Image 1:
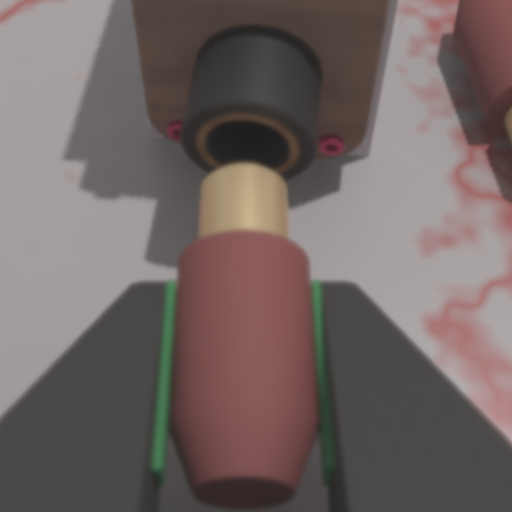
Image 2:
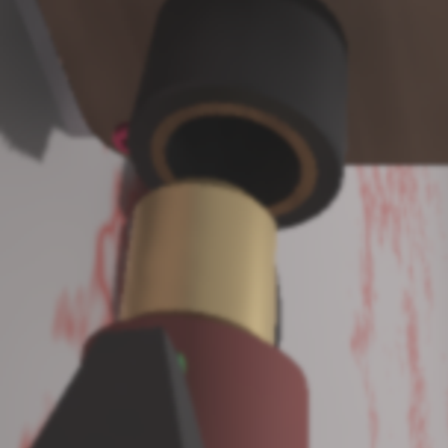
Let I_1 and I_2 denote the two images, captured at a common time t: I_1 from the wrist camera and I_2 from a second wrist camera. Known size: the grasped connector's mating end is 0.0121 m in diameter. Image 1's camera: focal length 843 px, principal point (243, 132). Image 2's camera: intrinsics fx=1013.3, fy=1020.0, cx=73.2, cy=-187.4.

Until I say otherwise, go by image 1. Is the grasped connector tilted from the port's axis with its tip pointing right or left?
Left

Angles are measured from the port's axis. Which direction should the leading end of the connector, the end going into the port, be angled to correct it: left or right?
right

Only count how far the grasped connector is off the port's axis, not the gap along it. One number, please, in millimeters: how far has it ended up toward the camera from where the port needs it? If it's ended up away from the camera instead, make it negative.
-1.8 mm

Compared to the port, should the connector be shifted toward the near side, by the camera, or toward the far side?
Toward the near side, 1.8 mm.

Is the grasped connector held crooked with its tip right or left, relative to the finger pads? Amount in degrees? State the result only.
0 degrees

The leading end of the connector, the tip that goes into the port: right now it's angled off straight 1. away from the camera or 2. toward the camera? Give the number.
1

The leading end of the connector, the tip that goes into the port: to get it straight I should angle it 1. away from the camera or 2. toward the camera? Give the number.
2
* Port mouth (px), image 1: (247, 147)
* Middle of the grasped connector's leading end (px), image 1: (243, 181)
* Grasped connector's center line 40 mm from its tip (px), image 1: (243, 470)
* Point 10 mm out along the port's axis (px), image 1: (238, 205)
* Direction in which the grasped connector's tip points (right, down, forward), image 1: [0.00, -0.76, 0.65]
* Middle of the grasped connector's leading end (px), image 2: (205, 206)
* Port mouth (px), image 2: (232, 162)
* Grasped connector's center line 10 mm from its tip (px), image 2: (196, 322)
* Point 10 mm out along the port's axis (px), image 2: (218, 260)
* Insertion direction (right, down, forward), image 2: [0.24, -0.51, 0.82]
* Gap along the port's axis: 4.7 mm
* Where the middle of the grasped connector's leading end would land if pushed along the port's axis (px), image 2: (213, 163)
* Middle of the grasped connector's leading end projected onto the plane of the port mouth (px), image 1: (247, 154)

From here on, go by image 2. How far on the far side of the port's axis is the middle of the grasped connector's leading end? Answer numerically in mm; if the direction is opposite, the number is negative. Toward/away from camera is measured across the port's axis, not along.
+0.6
